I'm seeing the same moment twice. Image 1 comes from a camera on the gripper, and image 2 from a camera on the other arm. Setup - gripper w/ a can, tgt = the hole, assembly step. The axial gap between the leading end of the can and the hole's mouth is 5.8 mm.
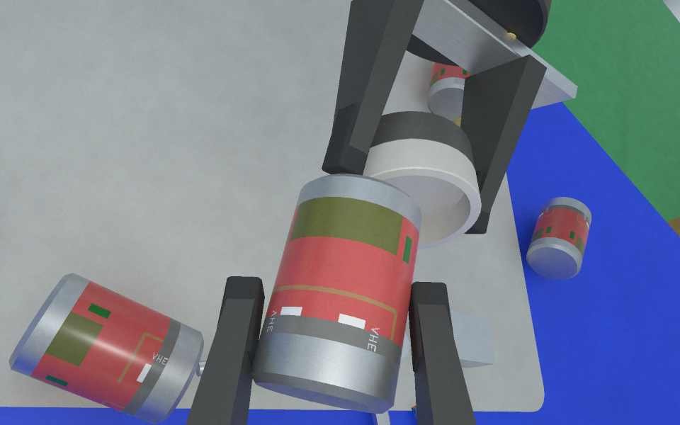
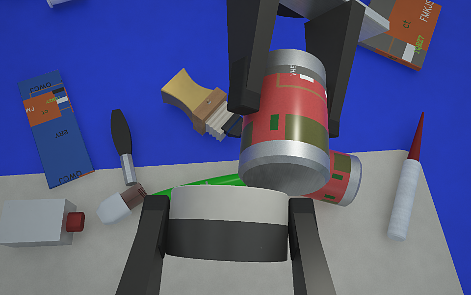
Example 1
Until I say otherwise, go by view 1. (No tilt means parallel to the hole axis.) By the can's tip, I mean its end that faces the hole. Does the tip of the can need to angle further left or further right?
Further left

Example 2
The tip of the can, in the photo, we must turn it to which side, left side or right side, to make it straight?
left

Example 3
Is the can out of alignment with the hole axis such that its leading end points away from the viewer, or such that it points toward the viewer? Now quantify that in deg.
9 degrees toward

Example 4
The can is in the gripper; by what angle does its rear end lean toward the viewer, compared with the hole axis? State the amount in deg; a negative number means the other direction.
-9

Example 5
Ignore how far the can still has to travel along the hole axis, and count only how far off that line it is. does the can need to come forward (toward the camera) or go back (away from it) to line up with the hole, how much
back, 15 mm

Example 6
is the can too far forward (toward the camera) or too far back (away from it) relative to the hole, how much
too far forward, 15 mm

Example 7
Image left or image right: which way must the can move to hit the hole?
Image right

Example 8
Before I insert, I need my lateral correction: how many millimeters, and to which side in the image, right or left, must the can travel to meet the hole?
15 mm, right
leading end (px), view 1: [361, 202]
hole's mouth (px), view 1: [408, 214]
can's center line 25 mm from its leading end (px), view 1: [344, 282]
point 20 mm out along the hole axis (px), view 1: [412, 268]
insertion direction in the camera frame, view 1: [0.02, -0.81, 0.59]
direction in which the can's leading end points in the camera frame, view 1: [0.20, -0.88, 0.43]
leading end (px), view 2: [283, 181]
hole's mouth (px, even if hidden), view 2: [230, 193]
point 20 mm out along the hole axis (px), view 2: [232, 144]
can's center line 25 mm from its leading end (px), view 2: [284, 128]
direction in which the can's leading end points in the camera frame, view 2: [-0.09, 0.87, -0.48]
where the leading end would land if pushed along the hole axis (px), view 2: [282, 195]
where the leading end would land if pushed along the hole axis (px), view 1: [361, 187]
